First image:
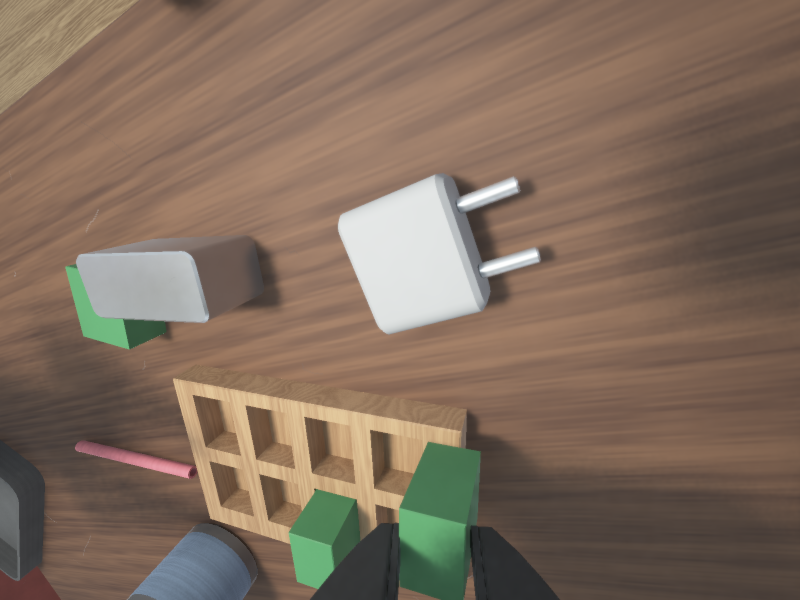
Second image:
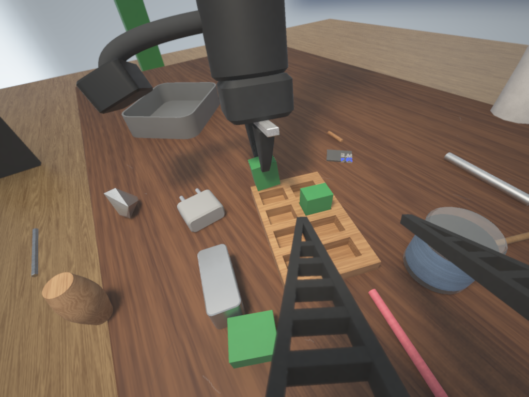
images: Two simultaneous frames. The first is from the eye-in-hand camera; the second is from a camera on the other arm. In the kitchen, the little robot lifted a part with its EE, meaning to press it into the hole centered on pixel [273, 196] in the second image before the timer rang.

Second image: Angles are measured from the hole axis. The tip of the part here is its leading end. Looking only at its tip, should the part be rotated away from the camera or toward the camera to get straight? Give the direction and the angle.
Toward the camera, 2°
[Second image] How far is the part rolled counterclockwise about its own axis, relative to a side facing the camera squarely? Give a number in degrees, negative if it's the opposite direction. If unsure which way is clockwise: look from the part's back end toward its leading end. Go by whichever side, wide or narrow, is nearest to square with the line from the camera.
+7
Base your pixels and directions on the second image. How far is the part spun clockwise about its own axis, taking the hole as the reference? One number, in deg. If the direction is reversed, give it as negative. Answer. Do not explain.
-1
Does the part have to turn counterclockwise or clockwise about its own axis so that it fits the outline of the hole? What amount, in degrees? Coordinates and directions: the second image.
1° clockwise
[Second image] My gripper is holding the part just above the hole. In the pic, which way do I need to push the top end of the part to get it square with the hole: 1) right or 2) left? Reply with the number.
1
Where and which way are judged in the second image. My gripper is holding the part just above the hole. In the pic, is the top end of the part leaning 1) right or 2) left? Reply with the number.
2
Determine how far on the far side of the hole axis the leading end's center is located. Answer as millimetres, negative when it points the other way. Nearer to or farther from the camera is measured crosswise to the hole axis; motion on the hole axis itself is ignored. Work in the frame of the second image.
+19.9
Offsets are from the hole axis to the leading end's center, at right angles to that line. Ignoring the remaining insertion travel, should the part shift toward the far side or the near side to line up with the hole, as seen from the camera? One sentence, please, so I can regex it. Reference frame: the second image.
It should shift toward the near side.
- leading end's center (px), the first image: x=452, y=479
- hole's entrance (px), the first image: x=396, y=465
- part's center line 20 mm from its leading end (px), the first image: x=440, y=524
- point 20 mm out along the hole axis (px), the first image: x=376, y=511
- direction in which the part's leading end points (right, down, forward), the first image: [0.31, -0.22, 0.92]
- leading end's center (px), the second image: x=267, y=182
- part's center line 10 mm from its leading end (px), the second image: x=265, y=176
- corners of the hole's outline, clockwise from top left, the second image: x=258, y=193, x=282, y=187, x=288, y=199, x=263, y=205
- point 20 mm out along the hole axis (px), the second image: x=272, y=181
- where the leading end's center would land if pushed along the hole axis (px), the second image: x=267, y=183
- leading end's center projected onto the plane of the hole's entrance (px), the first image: x=453, y=475
